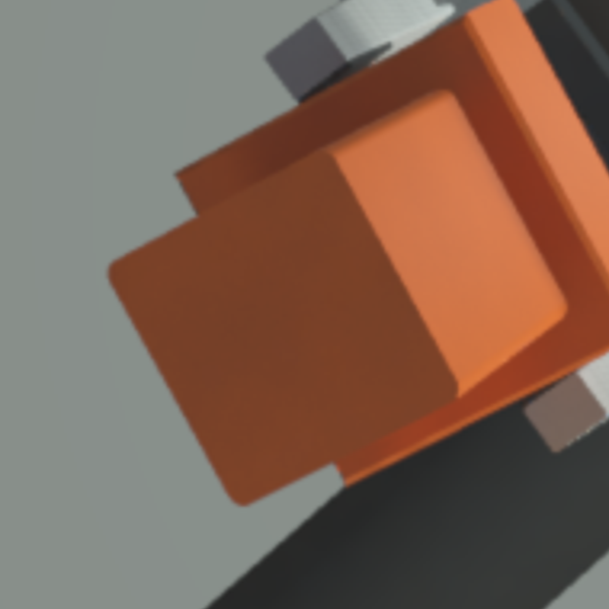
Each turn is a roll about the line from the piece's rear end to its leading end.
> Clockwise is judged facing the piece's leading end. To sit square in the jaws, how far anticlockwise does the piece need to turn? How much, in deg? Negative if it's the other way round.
8

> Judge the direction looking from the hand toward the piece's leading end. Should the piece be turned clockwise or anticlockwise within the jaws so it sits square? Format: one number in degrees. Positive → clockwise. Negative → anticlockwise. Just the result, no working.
8

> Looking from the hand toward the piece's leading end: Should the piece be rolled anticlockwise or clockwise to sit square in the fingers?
clockwise

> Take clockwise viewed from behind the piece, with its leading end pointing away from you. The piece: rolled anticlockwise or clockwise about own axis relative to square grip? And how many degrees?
anticlockwise, 8°
